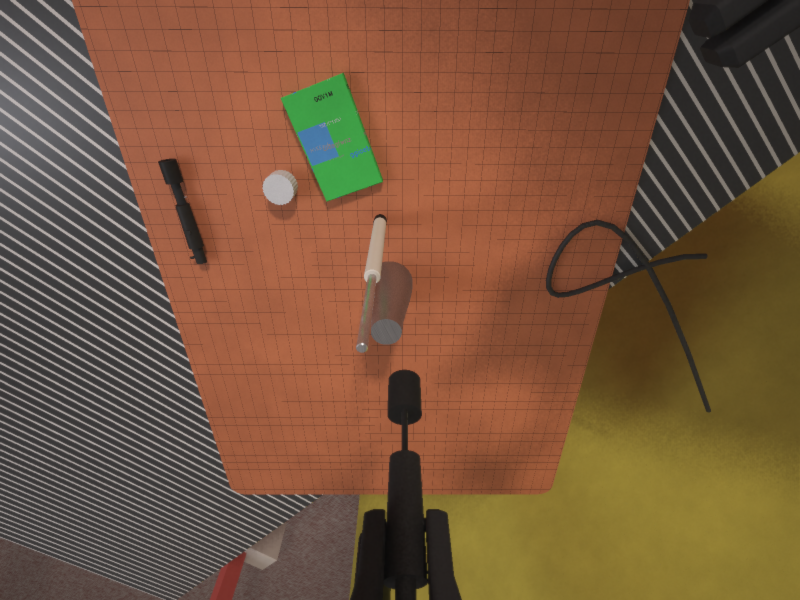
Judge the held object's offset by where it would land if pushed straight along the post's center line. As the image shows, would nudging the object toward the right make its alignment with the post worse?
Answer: Yes
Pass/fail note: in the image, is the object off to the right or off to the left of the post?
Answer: Off to the right
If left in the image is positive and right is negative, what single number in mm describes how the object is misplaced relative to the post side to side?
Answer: -17.5 mm
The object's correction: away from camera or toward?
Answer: Away from the camera.
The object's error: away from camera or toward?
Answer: Toward the camera.
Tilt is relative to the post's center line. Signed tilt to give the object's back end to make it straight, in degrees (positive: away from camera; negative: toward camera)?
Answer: -9°
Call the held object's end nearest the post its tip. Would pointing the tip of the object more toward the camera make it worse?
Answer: Yes
